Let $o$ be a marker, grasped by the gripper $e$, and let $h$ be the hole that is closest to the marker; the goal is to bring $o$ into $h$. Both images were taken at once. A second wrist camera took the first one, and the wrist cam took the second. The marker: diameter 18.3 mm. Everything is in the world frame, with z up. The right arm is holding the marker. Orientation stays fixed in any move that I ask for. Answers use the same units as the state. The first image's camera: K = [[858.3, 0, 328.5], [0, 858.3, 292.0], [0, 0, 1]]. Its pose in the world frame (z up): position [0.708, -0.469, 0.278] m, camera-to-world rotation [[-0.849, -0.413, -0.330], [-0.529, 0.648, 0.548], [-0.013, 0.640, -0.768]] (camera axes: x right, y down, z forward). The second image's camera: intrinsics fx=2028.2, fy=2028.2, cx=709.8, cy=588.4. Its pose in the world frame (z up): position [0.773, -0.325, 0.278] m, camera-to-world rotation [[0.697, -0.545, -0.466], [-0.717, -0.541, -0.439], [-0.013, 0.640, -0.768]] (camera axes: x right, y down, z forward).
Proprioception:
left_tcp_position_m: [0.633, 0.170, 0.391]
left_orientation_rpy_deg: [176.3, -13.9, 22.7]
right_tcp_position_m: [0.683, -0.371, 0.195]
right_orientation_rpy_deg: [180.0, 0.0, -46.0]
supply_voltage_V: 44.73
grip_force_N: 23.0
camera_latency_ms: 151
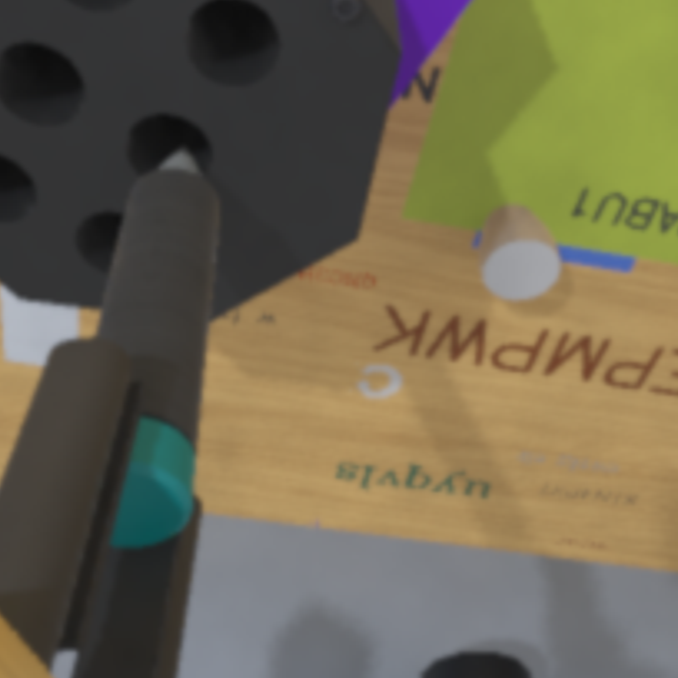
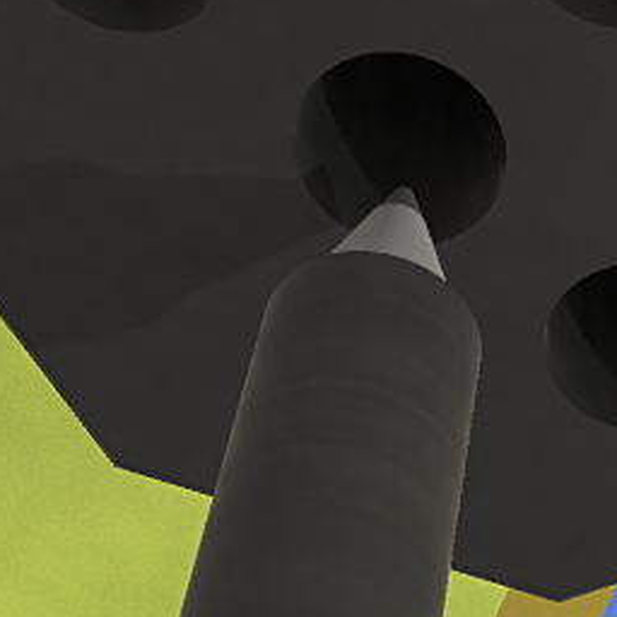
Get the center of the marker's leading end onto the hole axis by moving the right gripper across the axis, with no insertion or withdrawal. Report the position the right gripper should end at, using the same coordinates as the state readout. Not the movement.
[0.686, -0.368, 0.195]

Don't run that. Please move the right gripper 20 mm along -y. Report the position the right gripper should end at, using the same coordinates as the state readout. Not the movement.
[0.683, -0.391, 0.195]

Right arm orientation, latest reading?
[180.0, 0.0, -46.0]
